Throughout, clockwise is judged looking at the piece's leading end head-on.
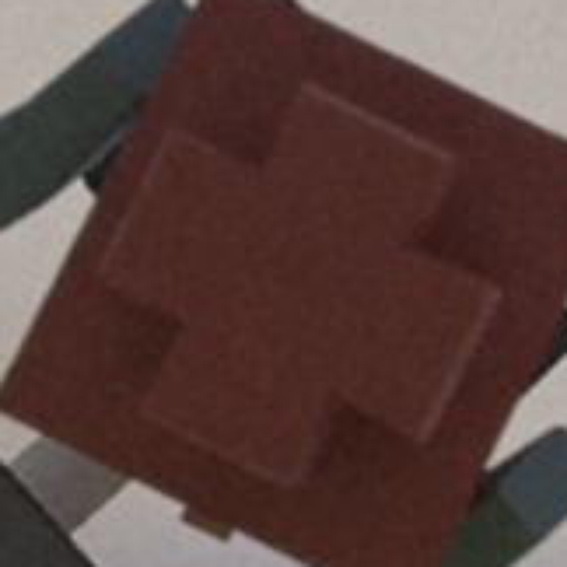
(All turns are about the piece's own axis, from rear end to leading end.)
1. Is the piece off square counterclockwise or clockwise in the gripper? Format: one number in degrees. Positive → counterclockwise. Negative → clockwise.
+22
